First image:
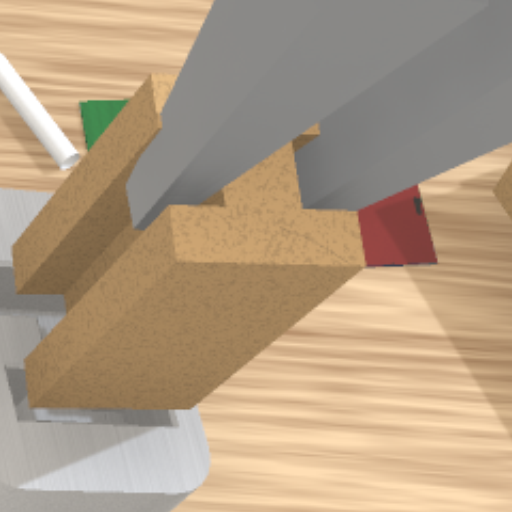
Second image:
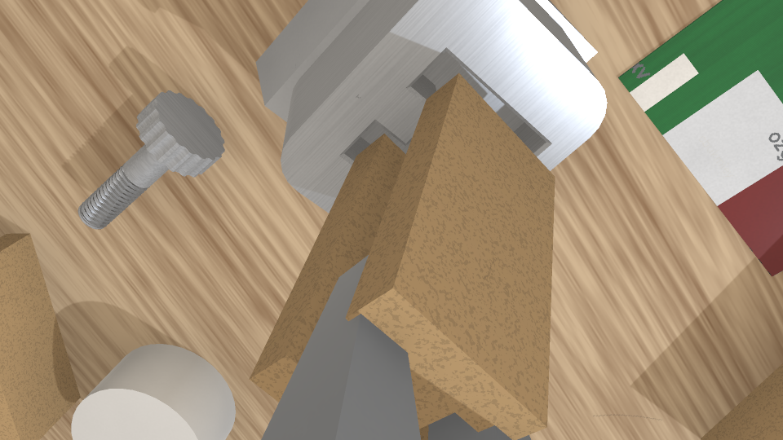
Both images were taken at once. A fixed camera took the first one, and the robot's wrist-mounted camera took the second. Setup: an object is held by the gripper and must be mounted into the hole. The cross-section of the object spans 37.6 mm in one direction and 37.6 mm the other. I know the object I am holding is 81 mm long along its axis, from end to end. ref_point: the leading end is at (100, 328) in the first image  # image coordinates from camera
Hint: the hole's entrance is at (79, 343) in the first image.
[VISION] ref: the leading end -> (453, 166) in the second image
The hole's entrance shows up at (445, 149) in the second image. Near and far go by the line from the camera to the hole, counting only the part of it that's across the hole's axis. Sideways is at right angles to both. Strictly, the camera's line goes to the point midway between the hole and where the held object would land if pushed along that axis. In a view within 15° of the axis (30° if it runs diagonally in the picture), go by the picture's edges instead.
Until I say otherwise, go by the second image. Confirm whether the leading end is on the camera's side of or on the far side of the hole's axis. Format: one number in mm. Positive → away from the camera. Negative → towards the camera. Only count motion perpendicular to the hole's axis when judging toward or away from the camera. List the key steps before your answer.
The second image: leading end at (453, 166), hole at (445, 149)
The first image: leading end at (100, 328), hole at (79, 343)
Let g be the gap along the axis, d the offset away from the second image's camera, and s the offset to the right in the second image
s ≈ 1.1 mm
In the second image it looks 4.7 mm out along the axis: 0.51 g + 0.86 d = 4.7
In the first image it looks 5.6 mm out along the axis: 0.69 g + 0.18 d + 0.7 s = 5.6
Solving: g = 6.6 mm, d = 1.6 mm
=> 1.6
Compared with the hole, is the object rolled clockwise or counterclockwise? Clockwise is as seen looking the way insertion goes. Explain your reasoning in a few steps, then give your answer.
Across its leading end, its midline runs from (404, 116) to (499, 212)
Matched to the hole, that would run from (402, 118) to (501, 211)
So it's rolled about 2° clockwise
=> clockwise
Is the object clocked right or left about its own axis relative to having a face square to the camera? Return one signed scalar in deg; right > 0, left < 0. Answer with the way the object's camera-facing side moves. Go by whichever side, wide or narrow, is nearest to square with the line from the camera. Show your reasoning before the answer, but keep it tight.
Across its leading end, its midline runs from (404, 116) to (499, 212)
Square to the camera, that would run from (385, 149) to (522, 183)
So it's rolled about 36° right
=> 36
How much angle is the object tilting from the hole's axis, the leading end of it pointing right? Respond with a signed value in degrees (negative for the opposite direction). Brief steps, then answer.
Leading end at (453, 166)
50 mm back along its center line: (422, 288)
If it were straight, that would be at (481, 289)
The difference has a component of 57.2 px left
At about 4.8 px/mm, that's 57.2 / 4.8 = 11.9 mm
Its back end leans asin(11.9 / 50) = 14° that way, so its leading end points right
=> 14
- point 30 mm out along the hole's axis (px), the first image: (146, 270)
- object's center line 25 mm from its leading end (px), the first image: (143, 284)
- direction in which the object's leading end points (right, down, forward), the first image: [-0.24, 0.31, 0.92]
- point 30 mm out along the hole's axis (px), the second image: (459, 212)
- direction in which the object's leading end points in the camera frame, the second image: [0.20, -0.58, 0.79]
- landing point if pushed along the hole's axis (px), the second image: (450, 153)
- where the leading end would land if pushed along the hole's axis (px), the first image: (86, 343)
